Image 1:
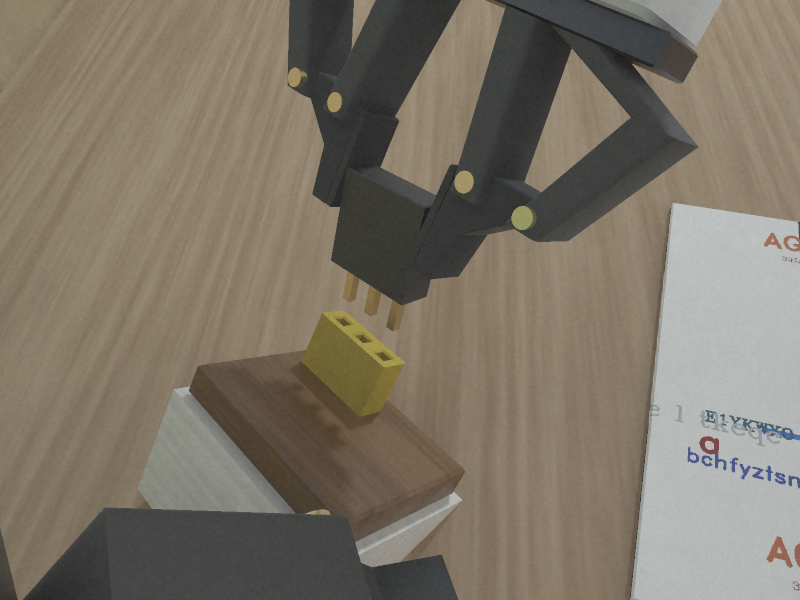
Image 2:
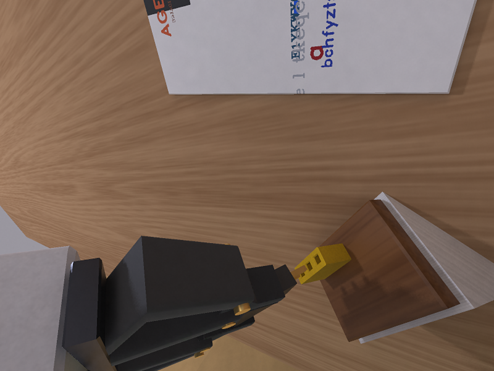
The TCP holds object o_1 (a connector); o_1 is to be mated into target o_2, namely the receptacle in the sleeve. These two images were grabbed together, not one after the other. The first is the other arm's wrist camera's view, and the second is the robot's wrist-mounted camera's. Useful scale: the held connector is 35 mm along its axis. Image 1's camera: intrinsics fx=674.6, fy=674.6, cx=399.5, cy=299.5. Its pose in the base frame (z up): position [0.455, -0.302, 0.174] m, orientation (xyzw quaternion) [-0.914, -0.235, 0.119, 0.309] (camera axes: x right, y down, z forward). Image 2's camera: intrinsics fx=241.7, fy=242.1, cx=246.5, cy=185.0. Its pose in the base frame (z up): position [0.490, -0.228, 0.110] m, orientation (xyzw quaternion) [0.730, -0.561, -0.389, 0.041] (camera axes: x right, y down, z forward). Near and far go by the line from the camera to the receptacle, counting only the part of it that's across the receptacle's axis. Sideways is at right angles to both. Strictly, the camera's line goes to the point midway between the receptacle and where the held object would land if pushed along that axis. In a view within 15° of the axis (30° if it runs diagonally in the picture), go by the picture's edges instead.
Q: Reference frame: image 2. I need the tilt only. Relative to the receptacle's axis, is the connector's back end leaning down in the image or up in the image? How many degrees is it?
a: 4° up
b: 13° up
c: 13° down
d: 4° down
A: c
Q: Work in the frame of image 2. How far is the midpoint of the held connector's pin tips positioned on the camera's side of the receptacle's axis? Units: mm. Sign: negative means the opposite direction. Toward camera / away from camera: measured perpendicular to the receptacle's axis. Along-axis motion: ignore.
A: 1.7
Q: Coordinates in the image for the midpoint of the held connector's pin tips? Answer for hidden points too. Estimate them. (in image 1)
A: (370, 313)
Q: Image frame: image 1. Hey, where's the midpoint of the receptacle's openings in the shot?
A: (363, 337)
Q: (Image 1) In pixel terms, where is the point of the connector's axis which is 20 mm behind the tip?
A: (385, 242)
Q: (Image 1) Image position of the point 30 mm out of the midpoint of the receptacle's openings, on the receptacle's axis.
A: (409, 238)
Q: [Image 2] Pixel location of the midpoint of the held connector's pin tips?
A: (298, 274)
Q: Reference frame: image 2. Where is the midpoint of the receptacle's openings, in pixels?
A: (308, 266)
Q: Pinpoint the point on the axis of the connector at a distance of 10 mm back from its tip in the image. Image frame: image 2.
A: (281, 283)
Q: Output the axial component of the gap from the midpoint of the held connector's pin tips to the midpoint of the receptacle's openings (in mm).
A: 8.5
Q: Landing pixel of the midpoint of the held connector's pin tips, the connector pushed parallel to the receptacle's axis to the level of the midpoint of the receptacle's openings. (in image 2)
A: (312, 271)
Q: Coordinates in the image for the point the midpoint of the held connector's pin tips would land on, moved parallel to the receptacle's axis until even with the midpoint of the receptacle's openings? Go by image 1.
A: (357, 340)
